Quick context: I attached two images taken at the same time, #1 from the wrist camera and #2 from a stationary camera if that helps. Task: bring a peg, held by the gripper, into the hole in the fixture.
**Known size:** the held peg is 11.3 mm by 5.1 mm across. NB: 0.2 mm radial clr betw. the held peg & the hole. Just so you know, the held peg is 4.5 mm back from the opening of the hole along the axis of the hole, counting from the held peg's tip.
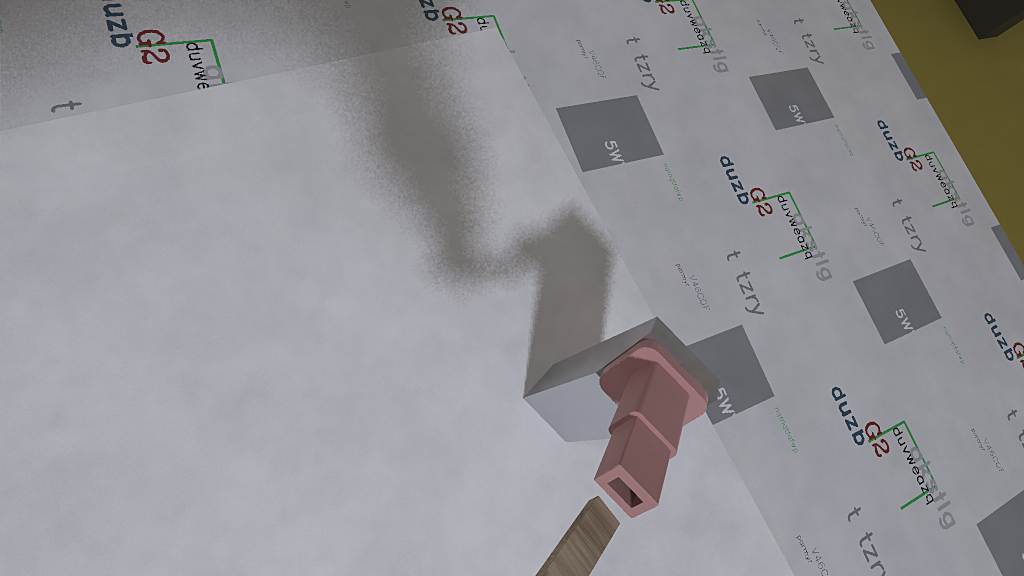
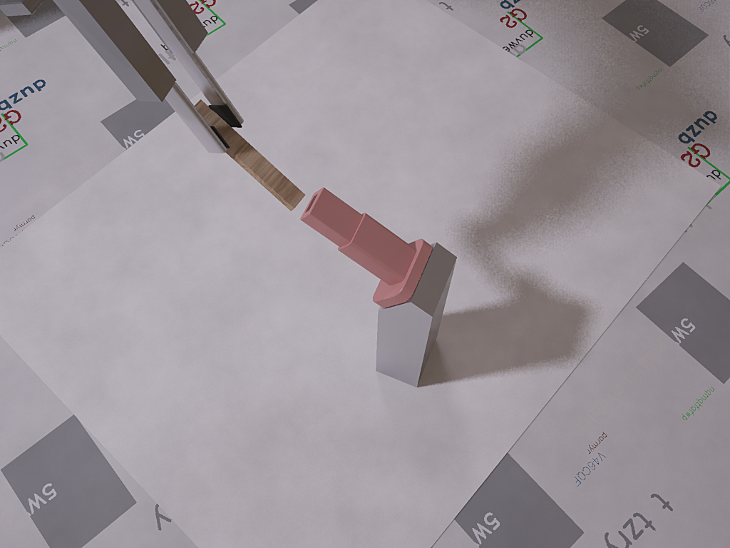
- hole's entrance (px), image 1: (625, 492)
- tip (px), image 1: (604, 511)
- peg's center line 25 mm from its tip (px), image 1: (571, 562)
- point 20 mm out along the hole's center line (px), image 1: (610, 538)
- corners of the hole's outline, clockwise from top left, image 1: (607, 483), (618, 476), (643, 502), (631, 508)
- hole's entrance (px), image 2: (311, 203)
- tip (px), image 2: (298, 203)
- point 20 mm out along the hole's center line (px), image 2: (282, 182)
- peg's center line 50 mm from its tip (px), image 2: (230, 141)
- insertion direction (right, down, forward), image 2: [0.78, 0.53, 0.33]
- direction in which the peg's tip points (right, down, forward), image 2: [0.72, 0.65, 0.22]
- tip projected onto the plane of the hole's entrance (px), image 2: (304, 207)
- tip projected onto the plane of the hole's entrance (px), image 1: (607, 502)
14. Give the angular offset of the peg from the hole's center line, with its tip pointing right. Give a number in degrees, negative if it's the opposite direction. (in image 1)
9
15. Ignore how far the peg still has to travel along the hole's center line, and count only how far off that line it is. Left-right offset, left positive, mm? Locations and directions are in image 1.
4 mm
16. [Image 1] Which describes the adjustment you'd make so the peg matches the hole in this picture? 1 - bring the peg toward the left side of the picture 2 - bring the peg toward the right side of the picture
2
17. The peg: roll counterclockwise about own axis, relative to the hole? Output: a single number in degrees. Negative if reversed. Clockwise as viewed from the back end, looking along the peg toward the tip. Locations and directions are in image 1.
0
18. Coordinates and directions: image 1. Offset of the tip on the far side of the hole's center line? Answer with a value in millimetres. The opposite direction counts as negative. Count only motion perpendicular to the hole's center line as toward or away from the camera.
8
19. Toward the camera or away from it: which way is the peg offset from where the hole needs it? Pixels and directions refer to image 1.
Away
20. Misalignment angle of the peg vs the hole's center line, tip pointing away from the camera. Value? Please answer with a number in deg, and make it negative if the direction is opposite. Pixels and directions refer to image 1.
3
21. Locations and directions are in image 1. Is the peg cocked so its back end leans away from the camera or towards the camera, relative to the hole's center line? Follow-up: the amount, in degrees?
towards, 3°
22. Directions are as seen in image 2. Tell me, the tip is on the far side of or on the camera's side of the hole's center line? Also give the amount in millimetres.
far side, 8 mm
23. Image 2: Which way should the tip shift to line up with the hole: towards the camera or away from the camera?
towards
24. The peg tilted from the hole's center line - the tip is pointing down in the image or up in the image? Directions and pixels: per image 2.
down
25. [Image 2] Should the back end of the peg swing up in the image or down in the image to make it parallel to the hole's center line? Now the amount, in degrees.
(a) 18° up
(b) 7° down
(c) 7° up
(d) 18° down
b
